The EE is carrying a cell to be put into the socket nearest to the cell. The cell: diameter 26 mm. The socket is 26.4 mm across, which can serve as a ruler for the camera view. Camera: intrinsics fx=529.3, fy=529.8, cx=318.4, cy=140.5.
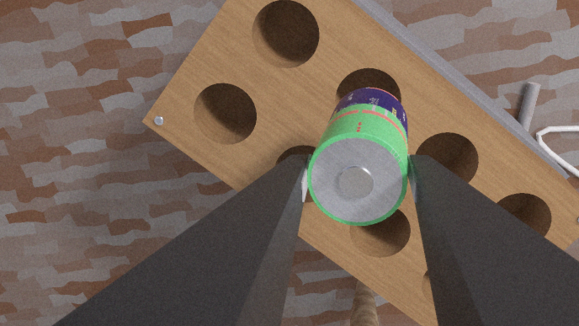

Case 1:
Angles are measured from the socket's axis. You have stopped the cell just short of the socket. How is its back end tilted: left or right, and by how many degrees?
Left, 4.9°
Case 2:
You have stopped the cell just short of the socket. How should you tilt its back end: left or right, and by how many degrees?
Right, 4.9°
